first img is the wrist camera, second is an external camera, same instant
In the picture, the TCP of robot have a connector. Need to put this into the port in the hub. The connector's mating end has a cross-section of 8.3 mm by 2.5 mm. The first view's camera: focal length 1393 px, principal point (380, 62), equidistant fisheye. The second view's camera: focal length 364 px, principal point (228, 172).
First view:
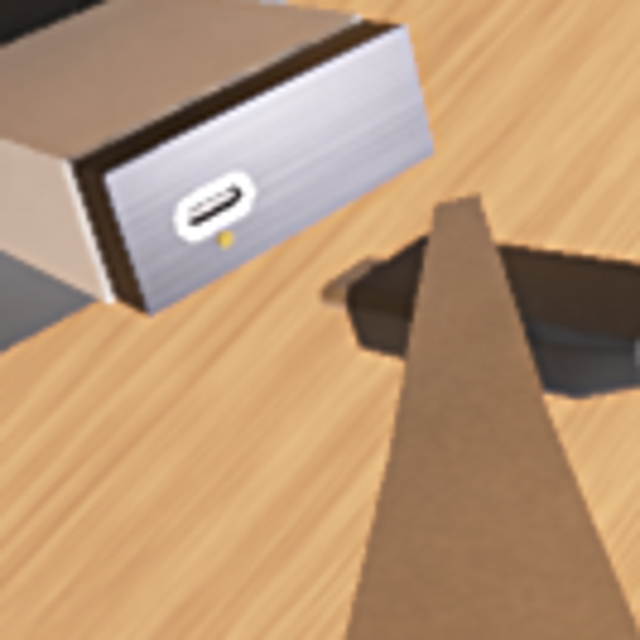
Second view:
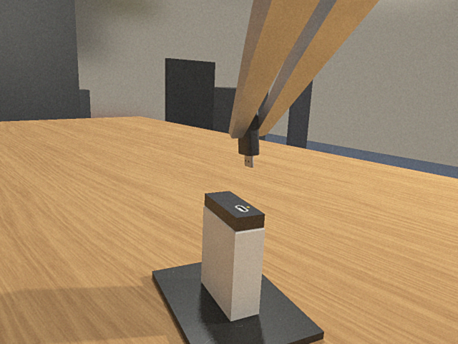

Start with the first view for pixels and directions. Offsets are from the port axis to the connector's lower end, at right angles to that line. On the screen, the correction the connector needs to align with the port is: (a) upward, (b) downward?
(a) upward
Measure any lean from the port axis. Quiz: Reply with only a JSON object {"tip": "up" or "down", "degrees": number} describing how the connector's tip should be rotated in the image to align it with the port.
{"tip": "up", "degrees": 6}
